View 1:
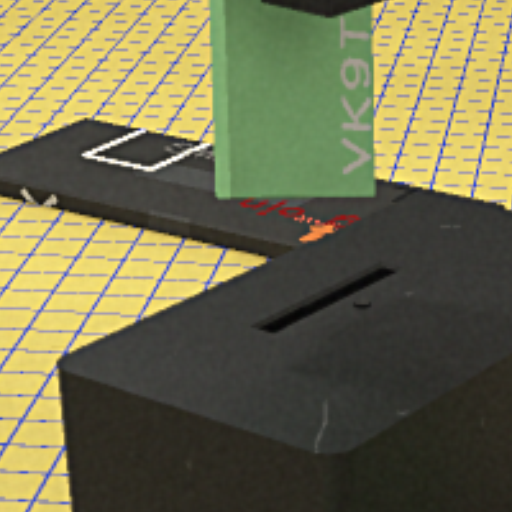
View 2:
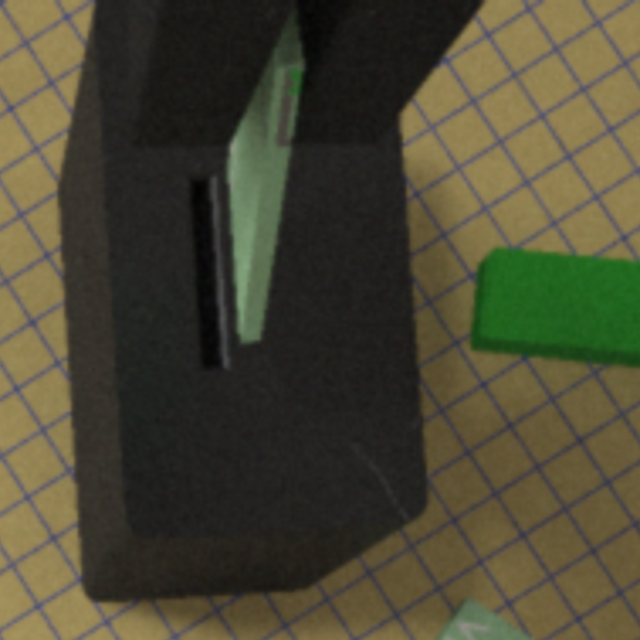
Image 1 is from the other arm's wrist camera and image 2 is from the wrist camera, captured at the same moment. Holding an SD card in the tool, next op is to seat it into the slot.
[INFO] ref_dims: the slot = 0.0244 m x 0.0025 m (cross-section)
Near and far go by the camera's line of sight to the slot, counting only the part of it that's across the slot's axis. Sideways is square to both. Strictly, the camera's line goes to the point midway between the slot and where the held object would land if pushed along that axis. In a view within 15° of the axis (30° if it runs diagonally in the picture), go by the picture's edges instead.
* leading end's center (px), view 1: (298, 197)
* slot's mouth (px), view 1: (329, 295)
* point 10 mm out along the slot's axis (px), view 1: (328, 211)
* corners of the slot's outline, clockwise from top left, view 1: (255, 326), (382, 263), (399, 268), (273, 331)
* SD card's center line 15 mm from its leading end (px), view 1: (295, 54)
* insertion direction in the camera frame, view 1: [-0.04, 0.84, 0.55]
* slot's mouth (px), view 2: (208, 271)
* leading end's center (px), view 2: (243, 253)
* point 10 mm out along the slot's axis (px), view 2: (232, 223)
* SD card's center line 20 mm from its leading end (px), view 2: (263, 90)
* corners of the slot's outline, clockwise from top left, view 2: (192, 178), (212, 176), (224, 365), (204, 367)
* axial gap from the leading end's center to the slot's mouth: 13.1 mm
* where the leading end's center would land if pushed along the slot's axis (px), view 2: (211, 313)
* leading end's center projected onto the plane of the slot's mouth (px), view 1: (301, 310)
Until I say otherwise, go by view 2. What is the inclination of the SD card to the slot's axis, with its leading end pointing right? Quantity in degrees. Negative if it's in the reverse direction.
17
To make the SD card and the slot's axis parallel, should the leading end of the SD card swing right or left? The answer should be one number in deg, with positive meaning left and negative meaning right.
17
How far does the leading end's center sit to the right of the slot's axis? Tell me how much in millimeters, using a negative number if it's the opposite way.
2.8
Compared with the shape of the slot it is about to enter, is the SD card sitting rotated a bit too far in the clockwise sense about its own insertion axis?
Yes
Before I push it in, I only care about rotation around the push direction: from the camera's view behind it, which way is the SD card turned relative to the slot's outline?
Clockwise
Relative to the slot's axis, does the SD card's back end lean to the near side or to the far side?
far side
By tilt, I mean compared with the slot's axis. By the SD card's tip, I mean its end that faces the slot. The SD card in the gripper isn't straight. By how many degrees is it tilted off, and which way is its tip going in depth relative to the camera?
7°, tip toward the camera
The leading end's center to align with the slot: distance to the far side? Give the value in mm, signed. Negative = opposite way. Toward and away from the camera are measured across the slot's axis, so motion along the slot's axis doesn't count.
4.6
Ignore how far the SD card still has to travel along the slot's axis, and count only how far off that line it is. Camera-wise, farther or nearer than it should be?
Nearer
